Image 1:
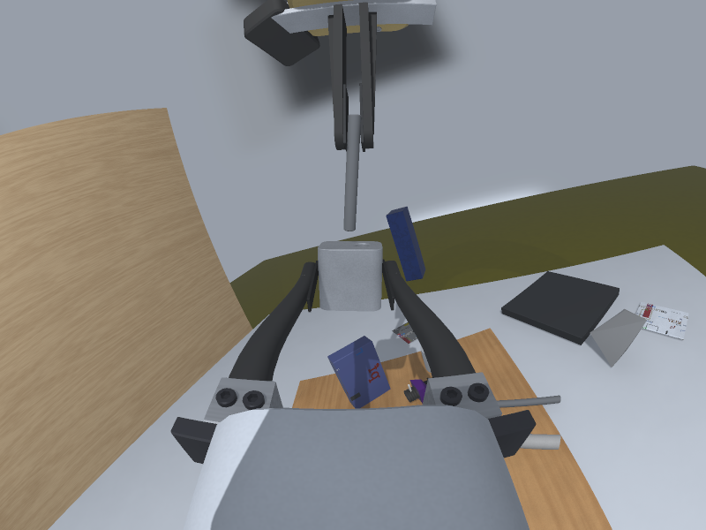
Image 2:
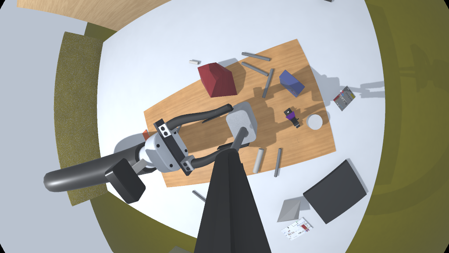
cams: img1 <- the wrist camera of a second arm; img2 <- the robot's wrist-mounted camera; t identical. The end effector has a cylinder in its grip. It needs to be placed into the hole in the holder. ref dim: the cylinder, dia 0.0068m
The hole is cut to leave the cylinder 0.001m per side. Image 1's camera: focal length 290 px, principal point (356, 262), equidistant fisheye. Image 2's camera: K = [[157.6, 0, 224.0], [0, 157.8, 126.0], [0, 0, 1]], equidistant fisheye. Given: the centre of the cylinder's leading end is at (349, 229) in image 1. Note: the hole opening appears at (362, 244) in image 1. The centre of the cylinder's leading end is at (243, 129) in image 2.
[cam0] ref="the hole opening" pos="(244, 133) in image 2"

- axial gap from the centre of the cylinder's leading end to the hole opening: 7.9 mm
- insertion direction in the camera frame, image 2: [0.22, -0.38, 0.90]
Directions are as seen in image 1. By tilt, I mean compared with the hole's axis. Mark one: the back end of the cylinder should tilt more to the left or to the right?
left
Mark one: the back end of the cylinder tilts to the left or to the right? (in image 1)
right
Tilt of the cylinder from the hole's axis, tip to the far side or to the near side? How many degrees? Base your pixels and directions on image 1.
far side, 8°
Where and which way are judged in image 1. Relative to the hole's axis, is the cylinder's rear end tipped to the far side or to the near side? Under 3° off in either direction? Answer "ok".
near side
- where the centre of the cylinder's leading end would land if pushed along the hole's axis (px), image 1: (349, 243)
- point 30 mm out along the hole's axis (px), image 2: (240, 148)
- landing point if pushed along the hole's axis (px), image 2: (244, 126)
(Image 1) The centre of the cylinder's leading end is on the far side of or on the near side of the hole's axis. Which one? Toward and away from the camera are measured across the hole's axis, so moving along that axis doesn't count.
far side
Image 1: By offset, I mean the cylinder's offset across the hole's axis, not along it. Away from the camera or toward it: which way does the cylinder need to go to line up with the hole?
toward
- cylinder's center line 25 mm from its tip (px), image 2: (236, 144)
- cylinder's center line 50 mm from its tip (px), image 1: (353, 140)
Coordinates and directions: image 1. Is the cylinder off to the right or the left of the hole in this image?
The left
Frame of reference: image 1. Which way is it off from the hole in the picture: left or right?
Left
